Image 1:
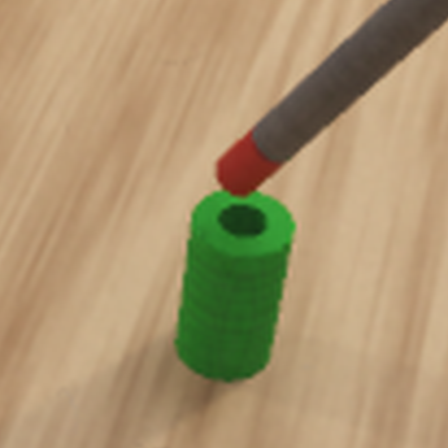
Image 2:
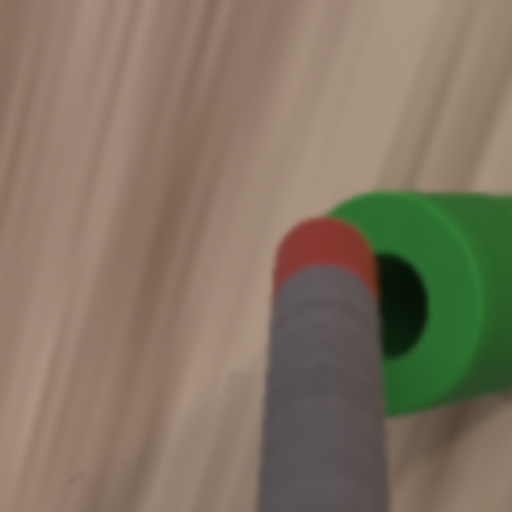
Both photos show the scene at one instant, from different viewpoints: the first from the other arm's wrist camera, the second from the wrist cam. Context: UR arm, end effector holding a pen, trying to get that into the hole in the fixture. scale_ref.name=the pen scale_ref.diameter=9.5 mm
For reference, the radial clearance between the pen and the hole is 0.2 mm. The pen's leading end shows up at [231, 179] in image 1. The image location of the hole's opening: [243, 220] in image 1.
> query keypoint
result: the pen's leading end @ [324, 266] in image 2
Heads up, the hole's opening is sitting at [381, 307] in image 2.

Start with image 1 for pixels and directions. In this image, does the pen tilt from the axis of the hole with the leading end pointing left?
yes
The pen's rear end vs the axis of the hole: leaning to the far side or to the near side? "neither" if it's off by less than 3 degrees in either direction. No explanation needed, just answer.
near side
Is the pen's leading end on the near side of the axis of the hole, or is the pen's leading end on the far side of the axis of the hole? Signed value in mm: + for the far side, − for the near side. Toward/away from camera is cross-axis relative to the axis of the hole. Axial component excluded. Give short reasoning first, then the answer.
Image 1: leading end at [231, 179], hole at [243, 220]
Image 2: leading end at [324, 266], hole at [381, 307]
Let g be the gap along the axis, d the offset away from image 1's camera, and s the offset to the right in image 1
s ≈ -3.4 mm
In image 1 it looks 7.7 mm out along the axis: 0.76 g + 0.65 d = 7.7
In image 2 it looks -4.1 mm across the axis (down is positive): -0.92 d + 0.39 s = -4.1
Solving: g = 7.6 mm, d = 3.0 mm
Final answer: 3.0
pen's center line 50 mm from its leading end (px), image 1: [391, 33]
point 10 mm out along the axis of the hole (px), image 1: [249, 182]
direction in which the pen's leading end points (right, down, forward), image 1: [-0.45, 0.45, 0.77]
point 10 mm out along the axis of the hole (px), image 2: [338, 312]
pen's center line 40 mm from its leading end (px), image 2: [323, 440]
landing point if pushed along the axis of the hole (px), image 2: [358, 264]
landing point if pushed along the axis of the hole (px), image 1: [227, 208]
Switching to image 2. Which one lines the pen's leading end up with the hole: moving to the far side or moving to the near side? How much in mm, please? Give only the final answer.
near side, 2.1 mm
